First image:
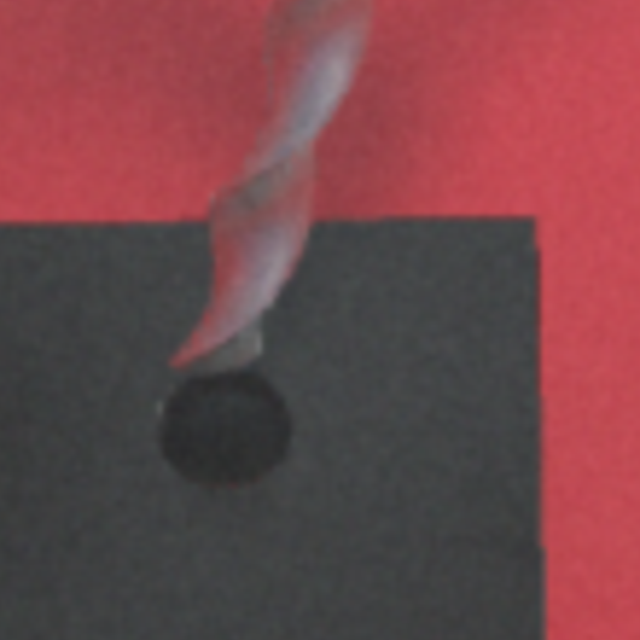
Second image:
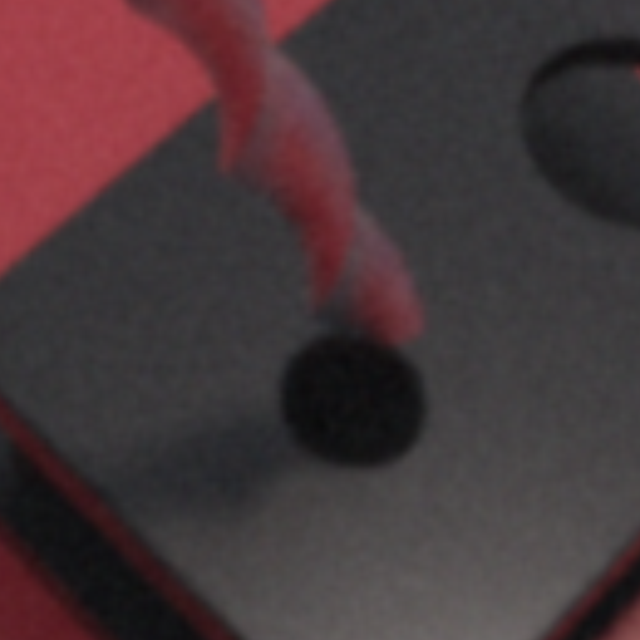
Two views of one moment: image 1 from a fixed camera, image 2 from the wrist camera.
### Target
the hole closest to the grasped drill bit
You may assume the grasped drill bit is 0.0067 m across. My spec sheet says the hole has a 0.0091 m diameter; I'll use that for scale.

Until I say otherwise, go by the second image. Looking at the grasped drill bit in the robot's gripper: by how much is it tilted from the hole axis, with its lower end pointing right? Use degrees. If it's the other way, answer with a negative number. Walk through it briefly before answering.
Lower end at x=371, y=318
30 mm back along its center line: x=226, y=51
If it were straight, that would be at x=437, y=35
The difference has a component of 201.6 px left
At about 19.78 px/mm, that's 201.6 / 19.78 = 10.2 mm
Its upper end leans asin(10.2 / 30) = 20° that way, so its lower end points right
=> 20
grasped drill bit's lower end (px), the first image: x=216, y=354
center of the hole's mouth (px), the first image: x=223, y=426
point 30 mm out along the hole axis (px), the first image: x=200, y=209
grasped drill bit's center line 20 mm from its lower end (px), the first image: x=280, y=144
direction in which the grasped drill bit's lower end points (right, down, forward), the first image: [-0.21, 0.60, 0.77]
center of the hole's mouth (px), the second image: x=352, y=398
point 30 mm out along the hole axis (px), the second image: x=412, y=145
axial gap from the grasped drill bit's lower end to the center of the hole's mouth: 10.5 mm
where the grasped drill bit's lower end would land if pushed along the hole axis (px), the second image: x=352, y=398
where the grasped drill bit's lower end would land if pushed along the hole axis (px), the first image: x=224, y=425
